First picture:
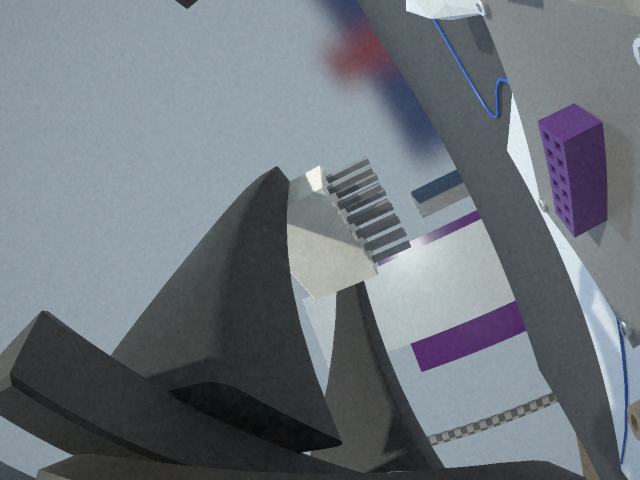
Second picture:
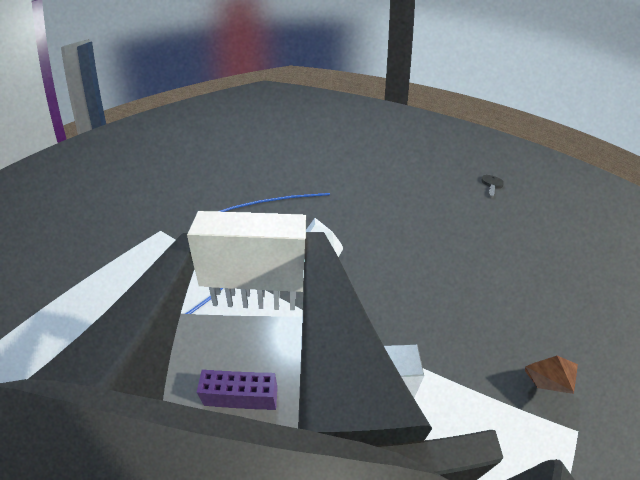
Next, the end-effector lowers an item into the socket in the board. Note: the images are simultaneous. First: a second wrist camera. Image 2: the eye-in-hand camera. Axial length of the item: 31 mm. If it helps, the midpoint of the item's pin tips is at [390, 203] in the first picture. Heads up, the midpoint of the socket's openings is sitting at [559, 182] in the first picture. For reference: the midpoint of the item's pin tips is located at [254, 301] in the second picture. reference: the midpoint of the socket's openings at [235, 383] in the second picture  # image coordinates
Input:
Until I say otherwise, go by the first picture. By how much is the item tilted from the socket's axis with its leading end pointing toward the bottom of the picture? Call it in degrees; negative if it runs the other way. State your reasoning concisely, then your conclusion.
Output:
Leading end at [390, 203]
20 mm back along its center line: [321, 236]
If it were straight, that would be at [323, 236]
The difference has a component of 1.3 px toward the top of the picture
At about 3.74 px/mm, that's 1.3 / 3.74 = 0.3 mm
Its tail end leans asin(0.3 / 20) = 1° that way, so its leading end points toward the bottom of the picture
Answer: 1
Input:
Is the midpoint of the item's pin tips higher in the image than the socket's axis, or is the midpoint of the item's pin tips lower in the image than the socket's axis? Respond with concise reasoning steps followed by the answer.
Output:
Leading end at [390, 203], socket at [559, 182]
Gap along the axis ≈ 43.1 mm
Pushed straight in, it lands at [539, 130]
Its miss has a component of 55.4 px toward the top of the picture
Scale that way ≈ 3.98 px/mm
Offset = 55.4 / 3.98 = 13.9 mm
Answer: higher
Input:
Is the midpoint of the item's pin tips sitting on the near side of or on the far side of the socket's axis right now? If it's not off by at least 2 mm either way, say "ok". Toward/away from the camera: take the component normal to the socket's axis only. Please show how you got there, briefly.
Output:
The first picture: leading end at [390, 203], socket at [559, 182]
The second picture: leading end at [254, 301], socket at [235, 383]
Let g be the gap along the axis, d the offset away from the first picture's camera, and s the offset downward in the first picture
s ≈ -13.9 mm
In the first picture it looks 39.2 mm out along the axis: 0.94 g + 0.33 d + 0.03 s = 39.2
In the second picture it looks 23.7 mm out along the axis: 0.54 g + 0.81 d - 0.23 s = 23.7
Solving: g = 43.4 mm, d = -3.6 mm
Answer: near side
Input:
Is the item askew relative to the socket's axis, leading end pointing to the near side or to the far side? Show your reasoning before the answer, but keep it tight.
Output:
If it were straight, the item would be seen about 97° from end-on
It's seen about 93° from end-on
Its tail end leans 97 - 93 = 4° to the near side, so its leading end points to the far side
Answer: far side
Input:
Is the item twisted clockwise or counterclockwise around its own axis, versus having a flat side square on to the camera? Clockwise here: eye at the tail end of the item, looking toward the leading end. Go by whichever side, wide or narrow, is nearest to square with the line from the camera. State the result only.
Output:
clockwise
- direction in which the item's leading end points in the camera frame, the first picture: [0.87, -0.40, -0.28]
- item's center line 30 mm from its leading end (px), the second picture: [247, 227]
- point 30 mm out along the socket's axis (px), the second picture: [220, 339]
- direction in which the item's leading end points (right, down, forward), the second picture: [-0.07, 0.78, 0.62]
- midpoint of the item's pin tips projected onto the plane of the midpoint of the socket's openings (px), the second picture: [267, 371]
